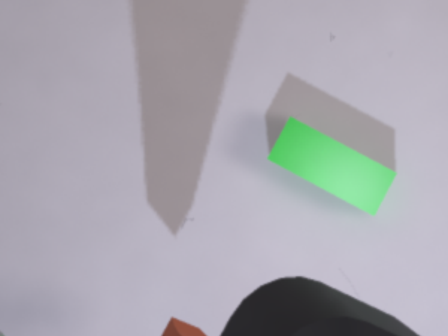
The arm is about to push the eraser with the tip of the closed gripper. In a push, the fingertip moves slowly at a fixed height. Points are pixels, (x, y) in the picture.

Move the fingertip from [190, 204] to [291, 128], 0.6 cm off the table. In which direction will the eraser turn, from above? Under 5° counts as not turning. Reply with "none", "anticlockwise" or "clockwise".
clockwise
